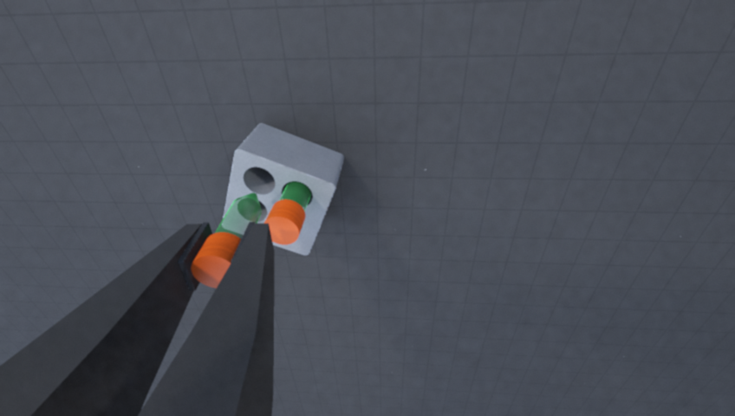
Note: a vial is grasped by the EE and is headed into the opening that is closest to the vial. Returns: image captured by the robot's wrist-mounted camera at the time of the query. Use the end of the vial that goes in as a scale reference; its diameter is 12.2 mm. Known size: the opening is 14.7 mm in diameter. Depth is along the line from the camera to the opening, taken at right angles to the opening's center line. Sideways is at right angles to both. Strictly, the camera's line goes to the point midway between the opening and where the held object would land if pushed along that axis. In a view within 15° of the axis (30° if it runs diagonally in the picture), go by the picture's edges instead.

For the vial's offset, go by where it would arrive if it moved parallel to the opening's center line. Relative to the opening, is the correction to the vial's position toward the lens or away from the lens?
Toward the lens

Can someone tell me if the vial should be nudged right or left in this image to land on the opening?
It should be nudged left.

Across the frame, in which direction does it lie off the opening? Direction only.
right

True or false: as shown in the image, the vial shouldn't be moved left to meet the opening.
False

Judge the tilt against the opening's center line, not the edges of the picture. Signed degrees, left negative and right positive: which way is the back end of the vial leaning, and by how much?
+3°

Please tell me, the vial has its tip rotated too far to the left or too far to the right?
Too far to the left.

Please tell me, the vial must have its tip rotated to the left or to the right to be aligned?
To the right.

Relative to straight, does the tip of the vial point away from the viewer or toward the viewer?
away
